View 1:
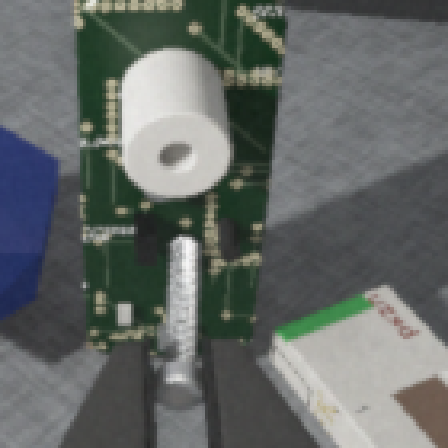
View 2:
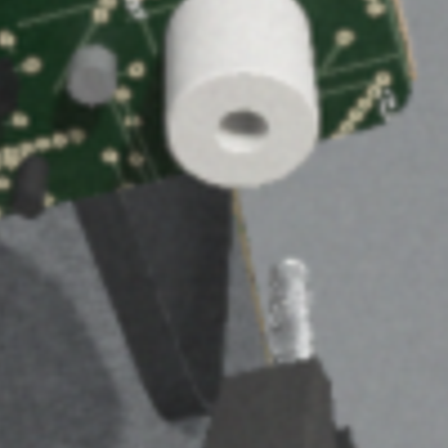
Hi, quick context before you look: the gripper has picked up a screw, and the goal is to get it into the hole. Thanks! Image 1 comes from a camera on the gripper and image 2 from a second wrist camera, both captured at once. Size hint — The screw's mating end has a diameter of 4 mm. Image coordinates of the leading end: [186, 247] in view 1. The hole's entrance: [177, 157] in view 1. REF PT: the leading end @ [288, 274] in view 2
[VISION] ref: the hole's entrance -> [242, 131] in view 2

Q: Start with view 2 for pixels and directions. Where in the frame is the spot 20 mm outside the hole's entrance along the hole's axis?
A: [248, 257]

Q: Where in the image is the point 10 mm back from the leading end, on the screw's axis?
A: [292, 342]

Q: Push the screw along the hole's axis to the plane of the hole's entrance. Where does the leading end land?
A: [276, 119]

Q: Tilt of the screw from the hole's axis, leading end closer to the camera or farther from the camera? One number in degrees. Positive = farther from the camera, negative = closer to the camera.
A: 6

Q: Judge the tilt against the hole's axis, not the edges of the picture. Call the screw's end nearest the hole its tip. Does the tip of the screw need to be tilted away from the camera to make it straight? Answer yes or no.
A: no

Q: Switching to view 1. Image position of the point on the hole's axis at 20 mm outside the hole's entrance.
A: [186, 247]

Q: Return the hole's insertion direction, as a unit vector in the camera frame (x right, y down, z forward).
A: [-0.01, -0.67, 0.74]

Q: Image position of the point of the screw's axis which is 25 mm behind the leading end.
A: [178, 393]

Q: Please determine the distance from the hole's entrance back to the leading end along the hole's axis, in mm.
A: 24.1 mm

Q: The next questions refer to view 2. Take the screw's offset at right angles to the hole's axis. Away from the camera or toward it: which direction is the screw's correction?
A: Away from the camera.

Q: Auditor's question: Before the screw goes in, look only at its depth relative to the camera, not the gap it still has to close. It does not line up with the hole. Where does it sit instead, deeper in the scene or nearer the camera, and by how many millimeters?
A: Nearer the camera, 1.3 mm

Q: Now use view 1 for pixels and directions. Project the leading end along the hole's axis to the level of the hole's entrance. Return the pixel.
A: [175, 136]

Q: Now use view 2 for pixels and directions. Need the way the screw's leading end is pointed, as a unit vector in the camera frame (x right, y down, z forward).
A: [0.01, -0.60, 0.80]
